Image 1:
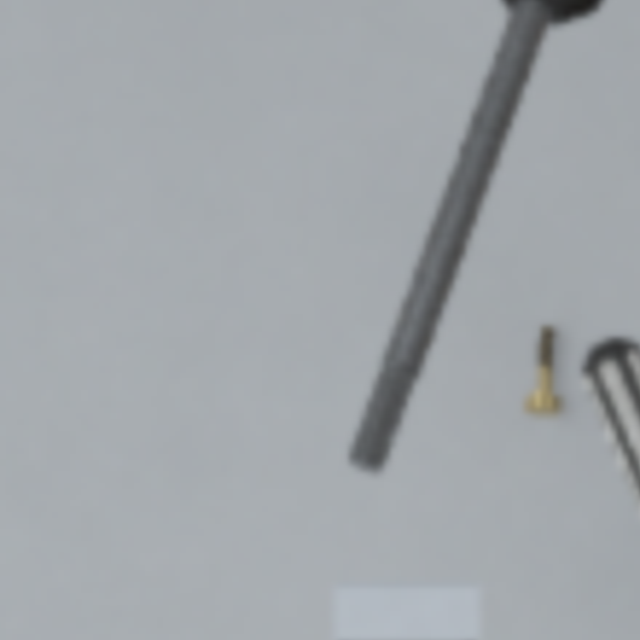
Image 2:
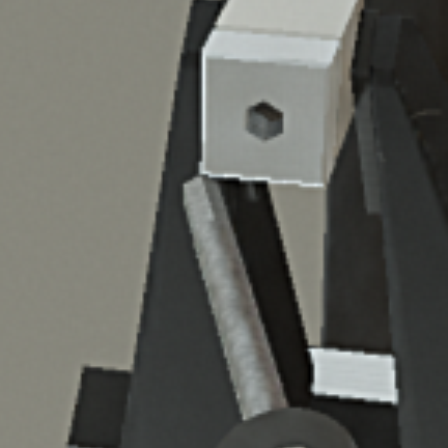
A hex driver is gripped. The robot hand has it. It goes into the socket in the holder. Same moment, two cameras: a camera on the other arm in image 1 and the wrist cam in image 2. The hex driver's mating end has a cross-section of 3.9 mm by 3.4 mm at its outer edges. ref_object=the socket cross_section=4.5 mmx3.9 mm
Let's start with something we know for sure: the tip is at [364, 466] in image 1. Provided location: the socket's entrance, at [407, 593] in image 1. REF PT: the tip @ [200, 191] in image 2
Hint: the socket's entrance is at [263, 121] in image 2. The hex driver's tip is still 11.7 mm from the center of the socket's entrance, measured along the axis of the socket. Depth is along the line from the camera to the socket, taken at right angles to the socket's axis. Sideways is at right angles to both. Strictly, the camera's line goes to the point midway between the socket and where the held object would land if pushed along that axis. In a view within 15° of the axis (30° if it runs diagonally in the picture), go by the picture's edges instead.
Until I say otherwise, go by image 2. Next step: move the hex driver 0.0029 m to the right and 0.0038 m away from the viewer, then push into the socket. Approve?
No. That move goes the wrong way. Swing the hex driver's tail end 18° to the left and 9° away from the viewer, pivoting on its tip. Shift the hex driver 0.0029 m to the right and 0.0038 m toward the viewer. Then guide it straight in.
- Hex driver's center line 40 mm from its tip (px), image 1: [504, 86]
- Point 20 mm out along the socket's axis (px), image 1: [407, 387]
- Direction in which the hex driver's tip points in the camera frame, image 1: [-0.34, 0.93, -0.12]
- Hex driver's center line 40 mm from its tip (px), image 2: [261, 400]
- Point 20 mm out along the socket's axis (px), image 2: [223, 212]
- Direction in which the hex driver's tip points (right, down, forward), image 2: [-0.12, -0.56, 0.82]
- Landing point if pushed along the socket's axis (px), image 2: [224, 139]
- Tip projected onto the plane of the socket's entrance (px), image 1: [364, 589]
